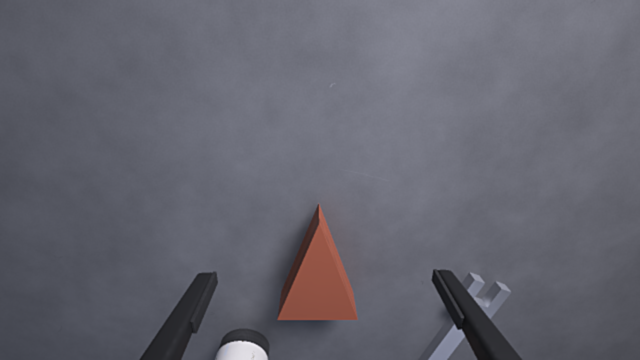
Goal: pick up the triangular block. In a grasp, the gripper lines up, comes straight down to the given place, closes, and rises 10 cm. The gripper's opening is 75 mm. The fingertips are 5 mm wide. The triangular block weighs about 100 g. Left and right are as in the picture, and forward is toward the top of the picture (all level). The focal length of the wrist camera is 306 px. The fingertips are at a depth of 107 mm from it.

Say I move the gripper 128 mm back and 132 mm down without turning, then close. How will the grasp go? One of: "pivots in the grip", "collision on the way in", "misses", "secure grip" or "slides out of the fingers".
secure grip

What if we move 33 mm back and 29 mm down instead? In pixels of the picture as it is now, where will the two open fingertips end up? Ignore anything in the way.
[243, 291] and [401, 289]
